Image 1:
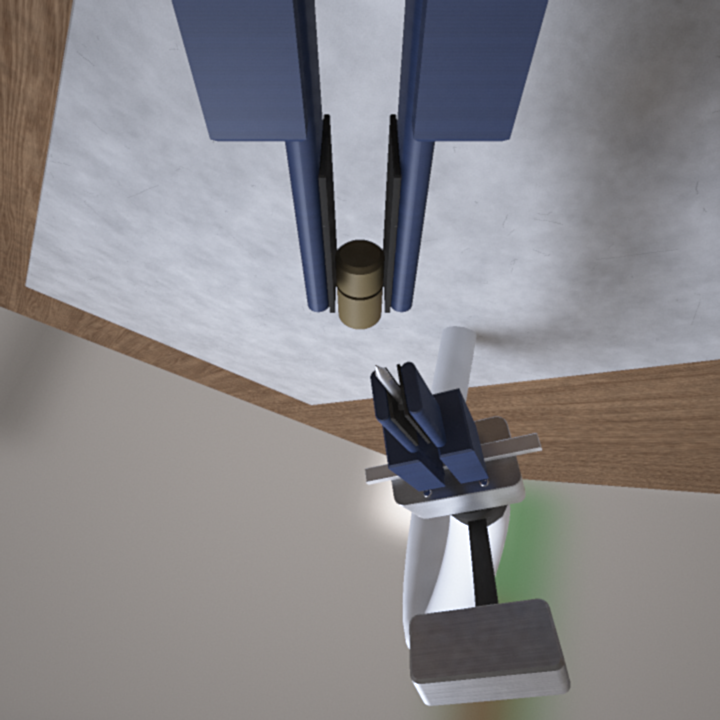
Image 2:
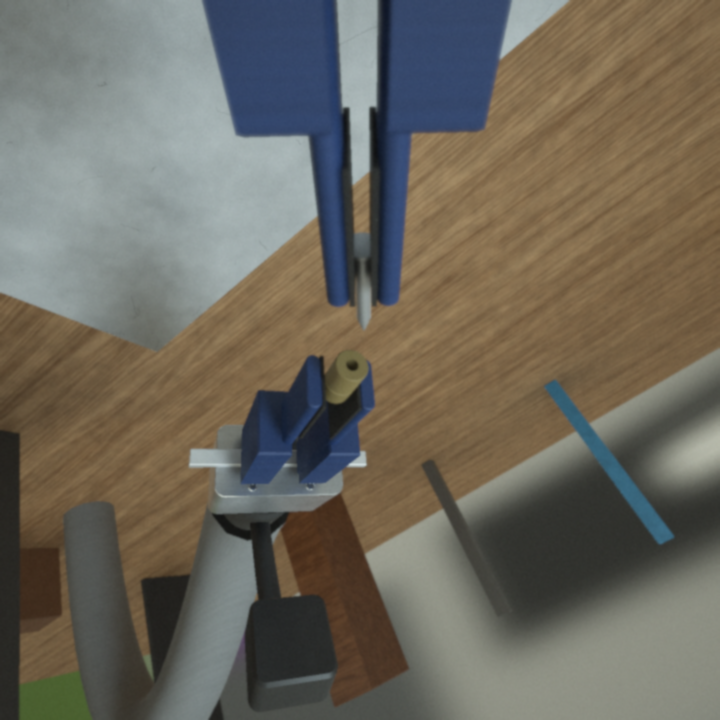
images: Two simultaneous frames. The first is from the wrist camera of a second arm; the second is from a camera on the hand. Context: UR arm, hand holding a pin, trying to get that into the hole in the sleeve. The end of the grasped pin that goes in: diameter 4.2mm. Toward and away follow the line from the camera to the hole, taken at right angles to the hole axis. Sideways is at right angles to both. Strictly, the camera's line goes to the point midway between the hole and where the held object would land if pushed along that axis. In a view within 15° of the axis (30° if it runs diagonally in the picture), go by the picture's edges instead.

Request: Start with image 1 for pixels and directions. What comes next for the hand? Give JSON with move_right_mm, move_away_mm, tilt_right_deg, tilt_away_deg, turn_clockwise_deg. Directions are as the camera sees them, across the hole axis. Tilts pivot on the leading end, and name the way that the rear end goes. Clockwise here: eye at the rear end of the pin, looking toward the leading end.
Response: {"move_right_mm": -5.5, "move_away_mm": 0.7, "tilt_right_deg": -20, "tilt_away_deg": -9, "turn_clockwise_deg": 0}
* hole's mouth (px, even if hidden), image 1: (359, 313)
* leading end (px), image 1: (375, 365)
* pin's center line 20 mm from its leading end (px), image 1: (392, 386)
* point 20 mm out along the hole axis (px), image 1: (359, 351)
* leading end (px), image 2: (363, 329)
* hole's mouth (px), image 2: (352, 365)
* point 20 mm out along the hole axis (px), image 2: (371, 339)
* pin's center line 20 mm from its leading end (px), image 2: (362, 286)
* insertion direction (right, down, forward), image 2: [-0.33, 0.43, 0.84]
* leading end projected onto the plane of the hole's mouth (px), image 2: (338, 366)
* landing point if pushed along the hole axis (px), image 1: (378, 315)
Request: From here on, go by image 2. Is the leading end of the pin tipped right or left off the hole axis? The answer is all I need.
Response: right
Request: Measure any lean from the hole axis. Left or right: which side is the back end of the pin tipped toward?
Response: Left
